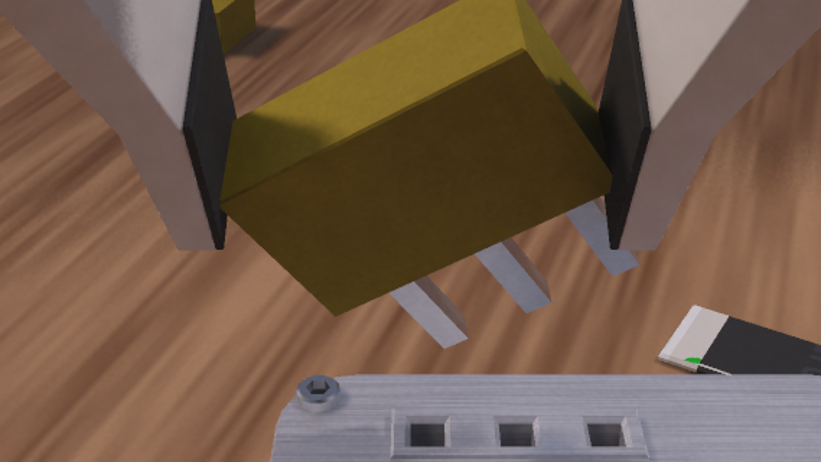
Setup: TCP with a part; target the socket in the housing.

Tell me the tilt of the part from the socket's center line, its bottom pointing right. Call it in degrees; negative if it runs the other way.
28.7
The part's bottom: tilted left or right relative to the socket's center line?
Right
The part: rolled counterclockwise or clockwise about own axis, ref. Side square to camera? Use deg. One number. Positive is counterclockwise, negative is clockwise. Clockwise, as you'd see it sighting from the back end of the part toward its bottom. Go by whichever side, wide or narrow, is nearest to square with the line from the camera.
-22.4
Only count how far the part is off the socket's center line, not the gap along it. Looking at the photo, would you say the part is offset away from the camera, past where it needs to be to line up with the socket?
Yes
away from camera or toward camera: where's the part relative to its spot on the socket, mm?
away from camera, 1 mm
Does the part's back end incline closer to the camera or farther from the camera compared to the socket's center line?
Closer
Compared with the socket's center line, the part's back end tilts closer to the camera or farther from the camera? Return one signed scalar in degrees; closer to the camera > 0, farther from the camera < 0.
20.7
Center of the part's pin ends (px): [536, 297]
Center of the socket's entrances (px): [517, 431]
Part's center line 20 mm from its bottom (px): [459, 205]
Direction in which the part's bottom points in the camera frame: [0.51, 0.61, 0.60]
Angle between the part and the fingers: 32.4°
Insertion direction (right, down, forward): [0.00, 0.89, 0.46]
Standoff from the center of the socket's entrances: 21 mm
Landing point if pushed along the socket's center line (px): [529, 425]
